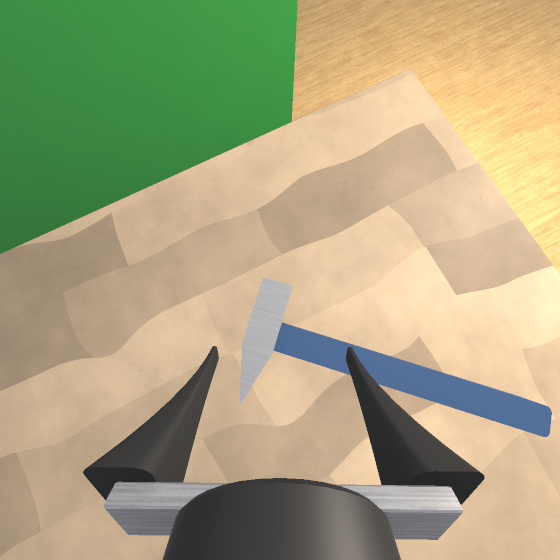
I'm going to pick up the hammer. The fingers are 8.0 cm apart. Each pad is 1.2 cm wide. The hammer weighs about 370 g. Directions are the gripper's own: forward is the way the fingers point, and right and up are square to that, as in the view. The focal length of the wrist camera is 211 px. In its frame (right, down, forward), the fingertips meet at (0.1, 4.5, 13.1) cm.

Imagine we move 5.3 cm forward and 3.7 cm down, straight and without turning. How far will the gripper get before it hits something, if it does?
About 2.8 cm

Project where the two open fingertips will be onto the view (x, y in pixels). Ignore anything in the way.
(238, 339) and (325, 339)

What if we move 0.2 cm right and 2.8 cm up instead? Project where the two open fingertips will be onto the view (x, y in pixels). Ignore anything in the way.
(215, 315) and (357, 316)
